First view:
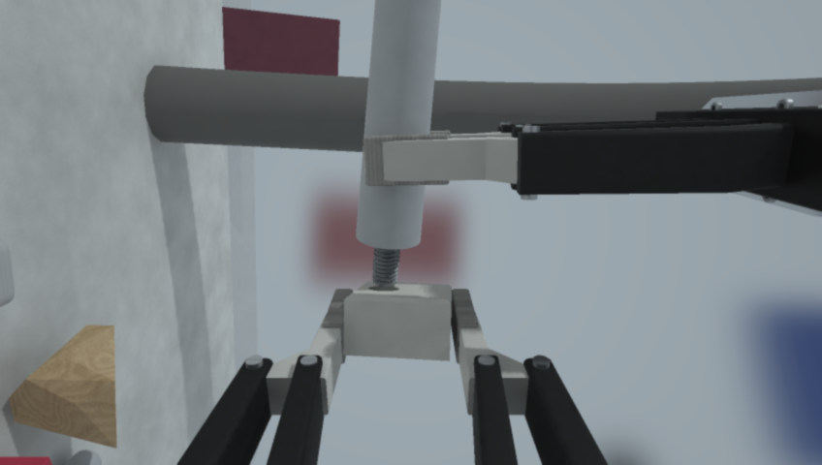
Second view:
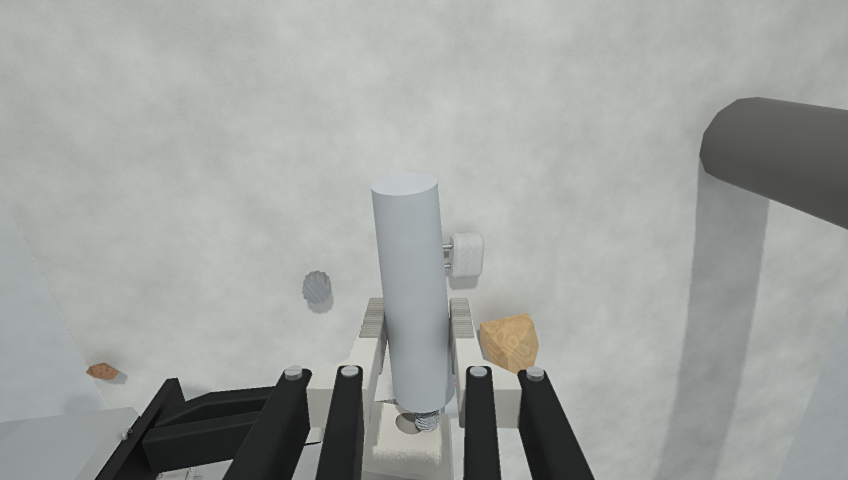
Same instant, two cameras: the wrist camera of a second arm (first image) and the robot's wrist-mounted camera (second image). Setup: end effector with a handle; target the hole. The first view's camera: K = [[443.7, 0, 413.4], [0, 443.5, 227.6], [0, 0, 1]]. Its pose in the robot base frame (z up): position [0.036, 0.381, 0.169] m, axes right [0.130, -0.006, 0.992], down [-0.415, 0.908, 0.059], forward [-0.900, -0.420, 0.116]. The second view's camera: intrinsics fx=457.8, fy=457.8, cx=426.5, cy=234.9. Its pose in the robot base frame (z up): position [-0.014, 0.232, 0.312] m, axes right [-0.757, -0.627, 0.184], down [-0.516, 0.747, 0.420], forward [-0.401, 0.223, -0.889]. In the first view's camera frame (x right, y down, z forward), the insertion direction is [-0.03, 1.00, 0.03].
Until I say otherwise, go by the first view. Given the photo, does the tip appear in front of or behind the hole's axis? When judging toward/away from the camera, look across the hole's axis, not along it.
behind

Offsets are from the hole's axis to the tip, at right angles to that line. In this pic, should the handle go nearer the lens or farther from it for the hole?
Nearer

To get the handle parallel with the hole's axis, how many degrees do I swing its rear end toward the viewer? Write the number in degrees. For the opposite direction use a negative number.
-17

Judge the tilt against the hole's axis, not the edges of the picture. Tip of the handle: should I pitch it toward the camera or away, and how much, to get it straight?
Toward, 17°

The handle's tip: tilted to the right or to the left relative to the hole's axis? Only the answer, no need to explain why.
left

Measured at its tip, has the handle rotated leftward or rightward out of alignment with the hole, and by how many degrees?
Leftward, 3°

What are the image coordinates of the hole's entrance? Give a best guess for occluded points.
[383, 288]

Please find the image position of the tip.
[384, 281]

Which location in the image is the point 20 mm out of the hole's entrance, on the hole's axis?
[385, 234]

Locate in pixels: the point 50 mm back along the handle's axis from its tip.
[395, 151]

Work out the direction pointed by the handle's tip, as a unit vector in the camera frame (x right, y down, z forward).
[-0.10, 0.94, 0.32]

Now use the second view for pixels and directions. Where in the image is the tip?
[427, 422]

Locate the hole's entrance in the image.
[409, 423]

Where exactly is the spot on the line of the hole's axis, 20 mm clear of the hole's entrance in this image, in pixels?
[420, 383]

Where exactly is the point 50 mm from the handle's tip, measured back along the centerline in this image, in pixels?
[417, 321]

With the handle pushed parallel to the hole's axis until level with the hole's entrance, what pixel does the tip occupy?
[426, 424]

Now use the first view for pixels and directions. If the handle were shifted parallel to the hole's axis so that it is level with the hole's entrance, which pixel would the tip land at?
[384, 285]
